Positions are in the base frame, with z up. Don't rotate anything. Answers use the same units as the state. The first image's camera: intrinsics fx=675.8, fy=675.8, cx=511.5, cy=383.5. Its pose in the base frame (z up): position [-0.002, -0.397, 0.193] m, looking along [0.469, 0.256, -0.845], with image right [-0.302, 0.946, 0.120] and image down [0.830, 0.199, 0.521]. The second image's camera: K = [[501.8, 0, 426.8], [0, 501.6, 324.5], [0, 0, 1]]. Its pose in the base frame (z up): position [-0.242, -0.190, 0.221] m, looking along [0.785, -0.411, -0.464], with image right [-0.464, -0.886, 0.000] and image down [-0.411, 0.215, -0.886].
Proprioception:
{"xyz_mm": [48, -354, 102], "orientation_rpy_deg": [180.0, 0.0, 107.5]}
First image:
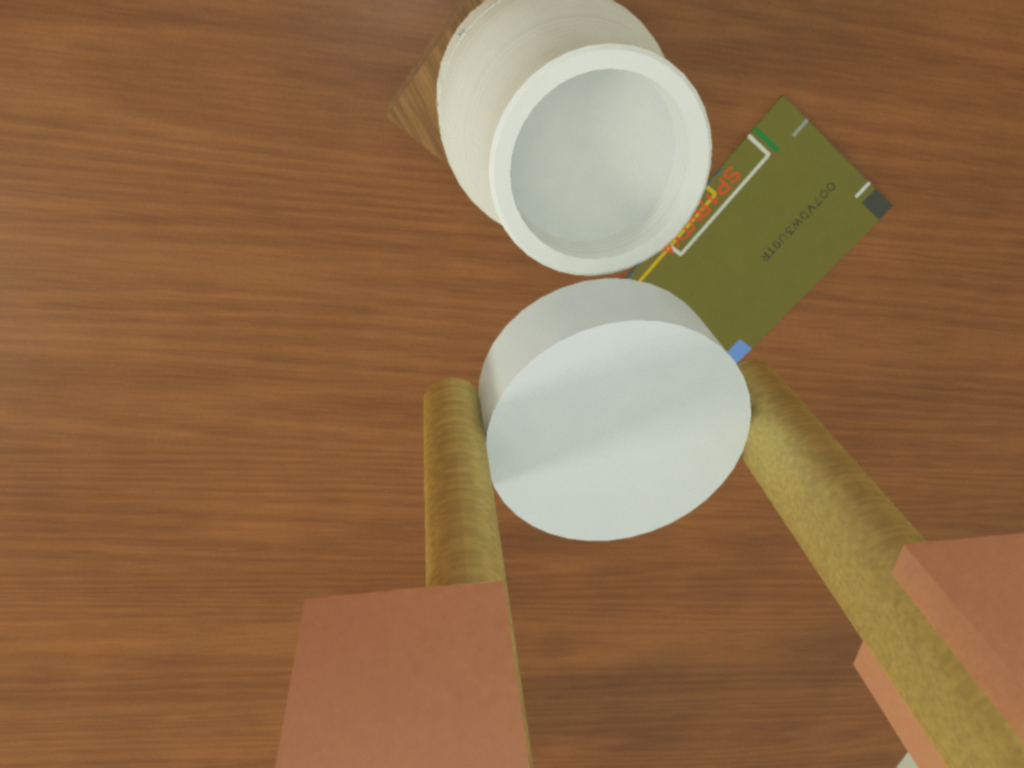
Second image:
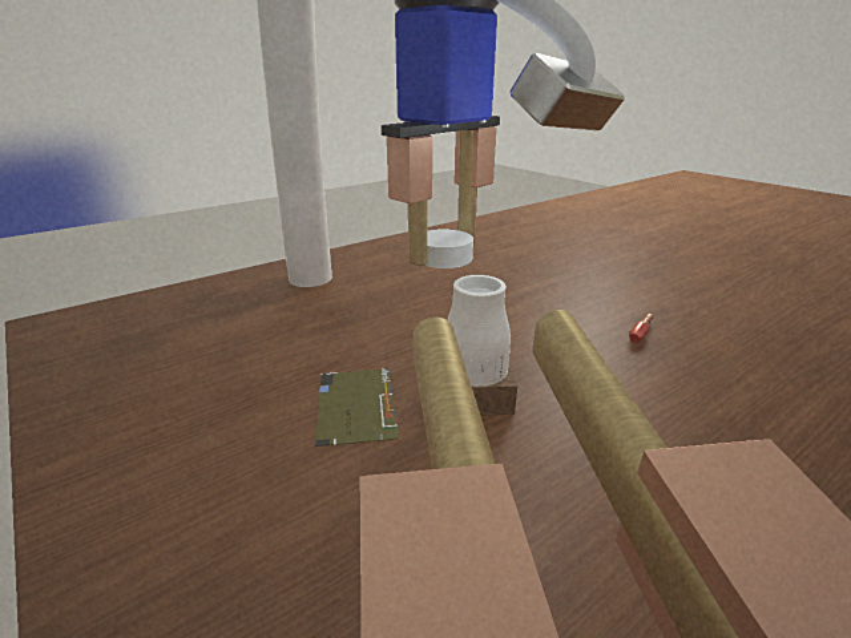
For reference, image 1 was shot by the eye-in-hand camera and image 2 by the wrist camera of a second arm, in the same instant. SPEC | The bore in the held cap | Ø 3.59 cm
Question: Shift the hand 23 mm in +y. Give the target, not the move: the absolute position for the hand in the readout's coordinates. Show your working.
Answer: Now at [48, -354, 102]
Move by [0, 23, 0]
x: 48 + 0 = 48
y: -354 + 23 = -331
z: 102 + 0 = 102
=> [48, -331, 102]

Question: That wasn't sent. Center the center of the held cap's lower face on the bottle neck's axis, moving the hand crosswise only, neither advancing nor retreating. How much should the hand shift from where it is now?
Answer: [-32, -9, 0]
